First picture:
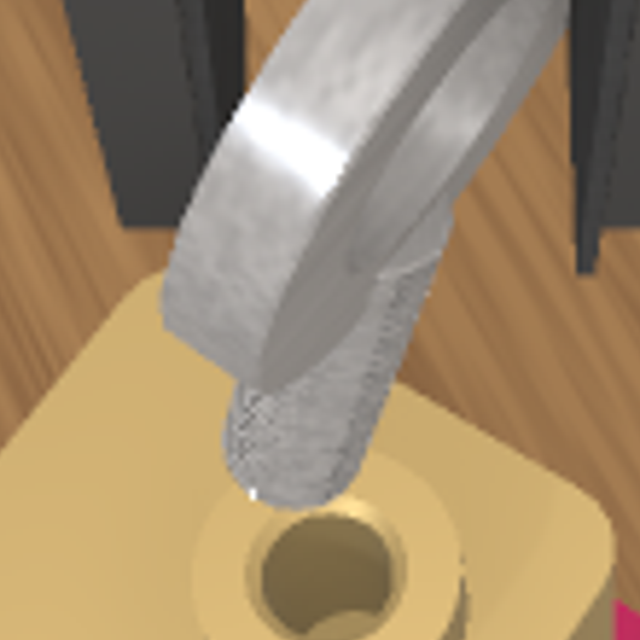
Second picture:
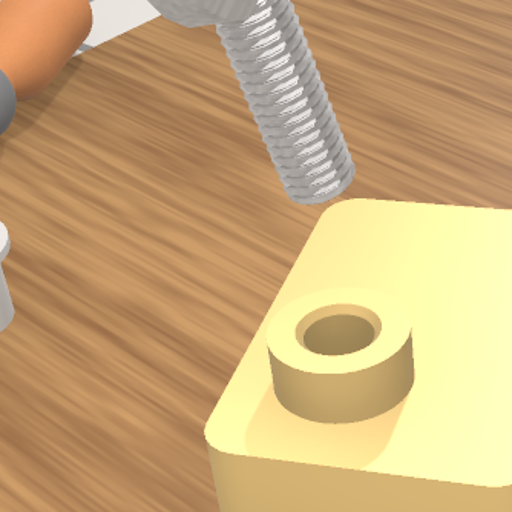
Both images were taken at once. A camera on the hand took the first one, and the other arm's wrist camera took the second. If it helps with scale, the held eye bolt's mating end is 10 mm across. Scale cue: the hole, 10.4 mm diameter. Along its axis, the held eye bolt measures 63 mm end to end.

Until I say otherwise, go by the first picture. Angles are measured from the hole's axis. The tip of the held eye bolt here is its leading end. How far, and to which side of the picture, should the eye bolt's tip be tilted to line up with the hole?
14° to the right
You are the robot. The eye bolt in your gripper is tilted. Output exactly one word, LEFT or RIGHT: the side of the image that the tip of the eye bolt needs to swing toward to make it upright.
RIGHT
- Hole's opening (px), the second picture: (338, 329)
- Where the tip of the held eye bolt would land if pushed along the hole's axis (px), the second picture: (338, 329)
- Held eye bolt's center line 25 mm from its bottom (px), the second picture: (254, 18)
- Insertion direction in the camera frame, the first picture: [0.07, 0.50, 0.86]
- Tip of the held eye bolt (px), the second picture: (321, 182)
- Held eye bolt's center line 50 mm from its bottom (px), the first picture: (419, 47)
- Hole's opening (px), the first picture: (326, 570)
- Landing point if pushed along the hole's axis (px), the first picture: (326, 571)
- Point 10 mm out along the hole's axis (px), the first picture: (312, 522)
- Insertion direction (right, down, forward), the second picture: [0.09, 0.72, 0.69]
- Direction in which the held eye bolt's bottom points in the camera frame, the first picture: [-0.17, 0.51, 0.84]
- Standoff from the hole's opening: 24 mm
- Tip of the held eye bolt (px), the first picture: (292, 447)
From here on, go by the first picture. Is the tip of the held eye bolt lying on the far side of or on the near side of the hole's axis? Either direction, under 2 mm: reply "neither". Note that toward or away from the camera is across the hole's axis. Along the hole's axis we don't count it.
neither
